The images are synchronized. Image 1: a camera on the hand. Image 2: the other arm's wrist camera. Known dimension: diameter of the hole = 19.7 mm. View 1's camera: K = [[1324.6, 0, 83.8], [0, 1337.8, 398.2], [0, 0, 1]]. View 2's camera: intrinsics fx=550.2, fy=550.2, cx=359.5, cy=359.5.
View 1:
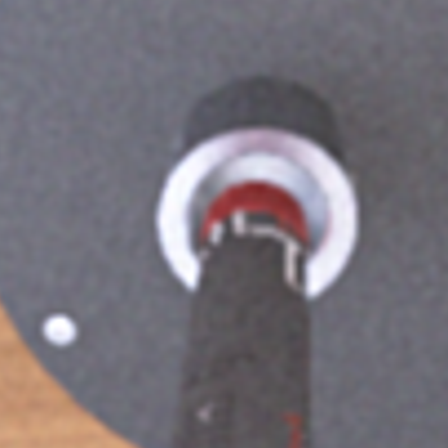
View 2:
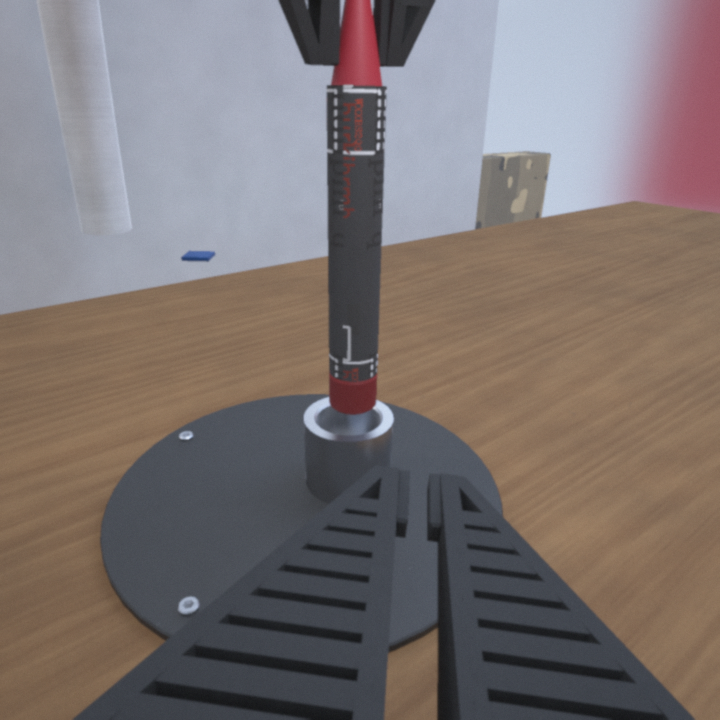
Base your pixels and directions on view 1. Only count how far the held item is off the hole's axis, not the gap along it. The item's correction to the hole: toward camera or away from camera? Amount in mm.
Away from camera, 2.1 mm.
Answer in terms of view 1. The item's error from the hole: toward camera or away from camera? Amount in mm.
Toward camera, 2.1 mm.
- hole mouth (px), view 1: (256, 223)
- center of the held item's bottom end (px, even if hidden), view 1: (255, 225)
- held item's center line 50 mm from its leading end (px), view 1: (243, 420)
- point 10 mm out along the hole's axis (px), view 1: (255, 254)
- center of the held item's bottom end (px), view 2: (352, 404)
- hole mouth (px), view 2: (348, 416)
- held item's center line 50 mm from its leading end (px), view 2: (354, 236)
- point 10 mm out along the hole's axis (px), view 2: (348, 387)
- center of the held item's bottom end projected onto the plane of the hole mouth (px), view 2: (352, 419)
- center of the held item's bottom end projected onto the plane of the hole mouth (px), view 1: (256, 209)
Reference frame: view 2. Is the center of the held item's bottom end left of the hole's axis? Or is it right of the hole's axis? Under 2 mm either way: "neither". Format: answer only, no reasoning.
neither
